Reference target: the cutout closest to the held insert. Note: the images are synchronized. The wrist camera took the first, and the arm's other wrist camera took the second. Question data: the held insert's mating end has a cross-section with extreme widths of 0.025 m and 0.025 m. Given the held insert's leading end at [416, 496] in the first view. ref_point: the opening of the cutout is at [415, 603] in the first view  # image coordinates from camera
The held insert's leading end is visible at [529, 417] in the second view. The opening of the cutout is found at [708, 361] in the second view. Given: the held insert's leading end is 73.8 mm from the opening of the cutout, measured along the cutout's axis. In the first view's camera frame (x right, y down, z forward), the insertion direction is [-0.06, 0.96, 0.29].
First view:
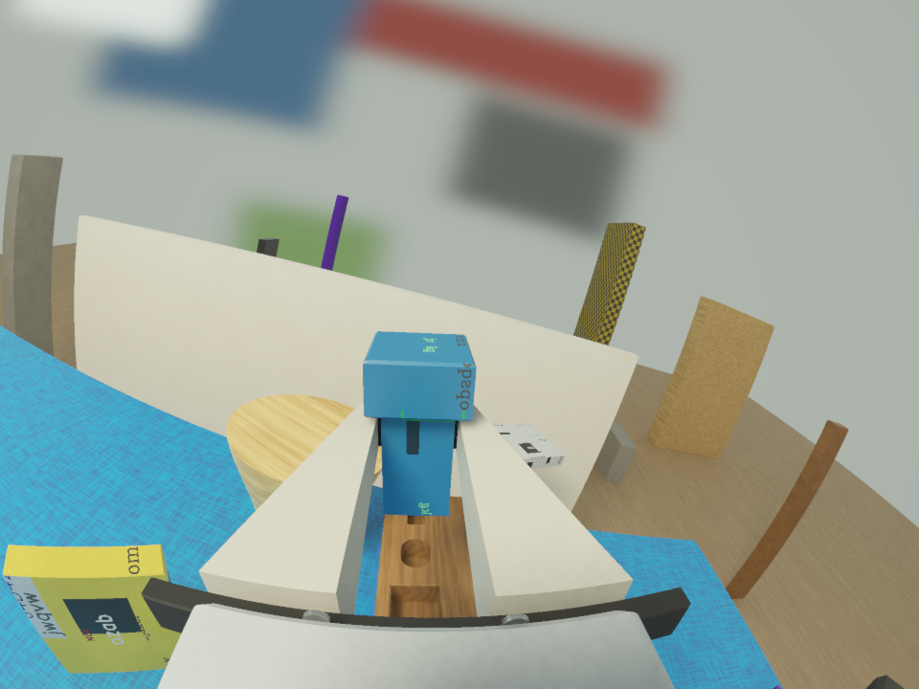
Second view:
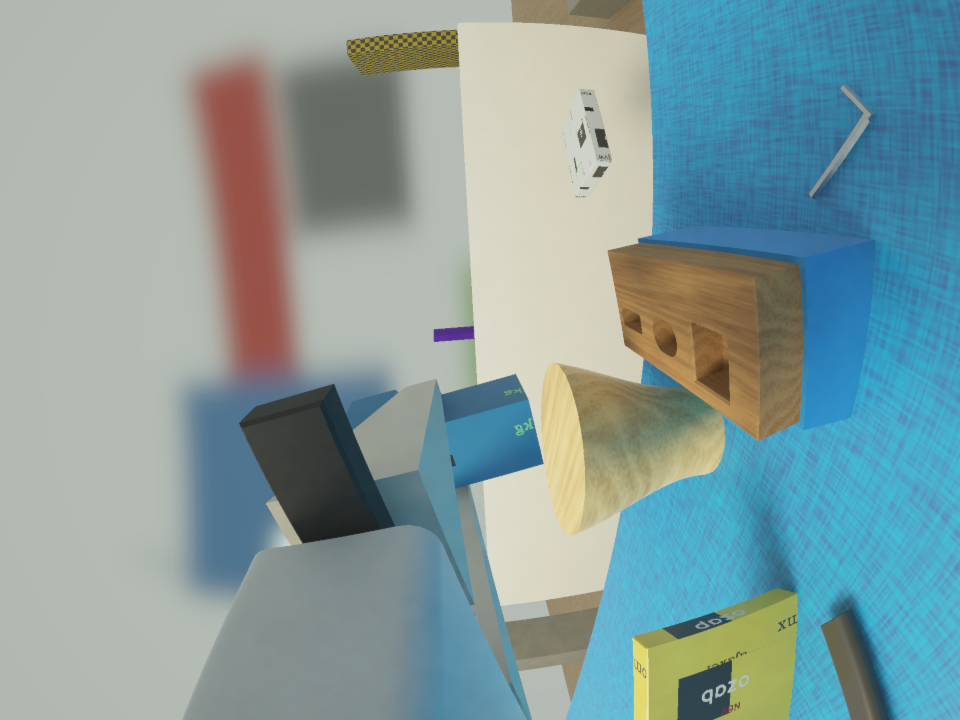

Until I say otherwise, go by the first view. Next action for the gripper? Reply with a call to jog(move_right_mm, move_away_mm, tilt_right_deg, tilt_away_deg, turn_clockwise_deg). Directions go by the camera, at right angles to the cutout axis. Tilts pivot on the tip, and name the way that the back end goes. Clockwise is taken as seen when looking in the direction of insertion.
jog(-0.2, 0.1, 0, 0, 0)
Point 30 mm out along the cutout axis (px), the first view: [415, 566]
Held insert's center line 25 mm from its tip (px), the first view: [417, 444]
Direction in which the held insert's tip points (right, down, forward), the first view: [-0.06, 0.96, 0.29]
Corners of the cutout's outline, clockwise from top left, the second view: [689, 322], [725, 338], [728, 403], [694, 380]
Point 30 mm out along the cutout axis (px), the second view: [642, 383]
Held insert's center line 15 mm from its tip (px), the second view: [488, 428]
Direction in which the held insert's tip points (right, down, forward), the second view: [0.96, -0.27, 0.00]
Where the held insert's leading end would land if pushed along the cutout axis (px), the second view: [708, 360]
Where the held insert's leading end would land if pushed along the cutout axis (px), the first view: [415, 603]
